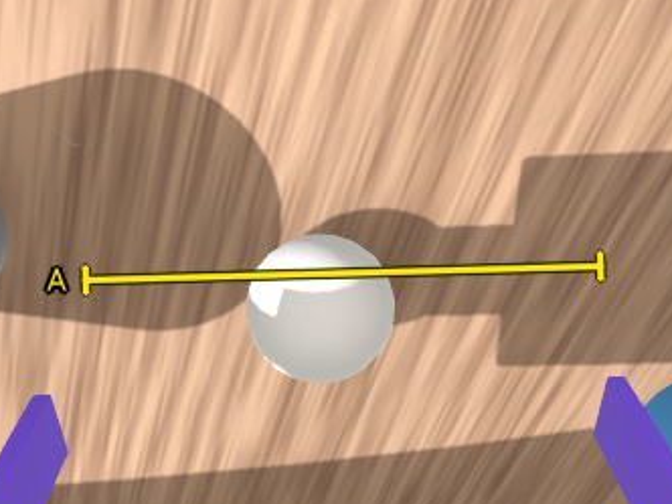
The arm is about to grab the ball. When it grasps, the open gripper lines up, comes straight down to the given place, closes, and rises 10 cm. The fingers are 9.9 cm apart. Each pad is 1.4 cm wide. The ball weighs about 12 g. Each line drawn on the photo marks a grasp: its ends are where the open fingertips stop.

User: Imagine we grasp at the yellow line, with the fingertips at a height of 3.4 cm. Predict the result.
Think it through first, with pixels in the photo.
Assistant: Open fingertips: (85, 280) and (600, 266)
Way in: clear.
Between the pads: nothing. They close 0.6 cm short of it.
Answer: The fingers miss it, and close on air.
